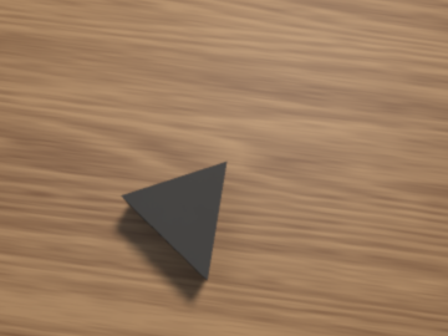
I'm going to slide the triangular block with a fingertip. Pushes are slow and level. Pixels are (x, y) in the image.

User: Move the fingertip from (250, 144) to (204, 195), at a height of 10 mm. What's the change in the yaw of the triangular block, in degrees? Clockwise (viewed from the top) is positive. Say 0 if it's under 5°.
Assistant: 0
